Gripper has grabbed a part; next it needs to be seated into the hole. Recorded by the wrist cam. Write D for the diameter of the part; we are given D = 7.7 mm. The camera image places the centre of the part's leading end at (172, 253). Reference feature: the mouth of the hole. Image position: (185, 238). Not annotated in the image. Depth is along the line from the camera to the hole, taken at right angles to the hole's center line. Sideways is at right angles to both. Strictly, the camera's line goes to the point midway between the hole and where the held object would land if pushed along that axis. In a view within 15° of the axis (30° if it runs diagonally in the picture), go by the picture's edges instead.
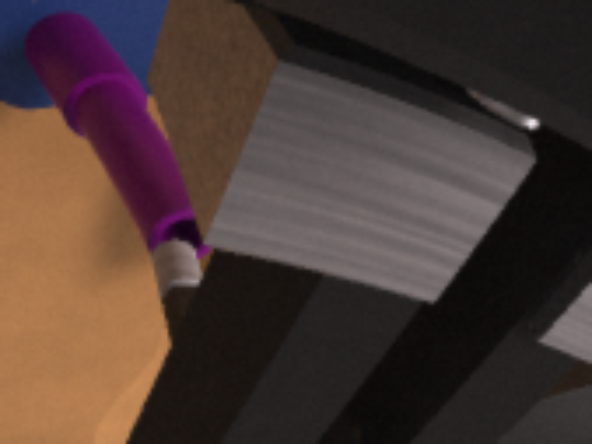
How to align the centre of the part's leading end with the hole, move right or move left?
right
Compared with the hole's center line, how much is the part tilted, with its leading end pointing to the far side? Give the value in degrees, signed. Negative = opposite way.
8
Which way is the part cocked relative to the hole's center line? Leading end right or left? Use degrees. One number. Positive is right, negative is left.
9
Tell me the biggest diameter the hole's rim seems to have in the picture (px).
49 px
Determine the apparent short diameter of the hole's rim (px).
33 px
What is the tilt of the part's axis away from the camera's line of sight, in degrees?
42°
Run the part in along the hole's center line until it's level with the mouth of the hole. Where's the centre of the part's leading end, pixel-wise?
(166, 242)
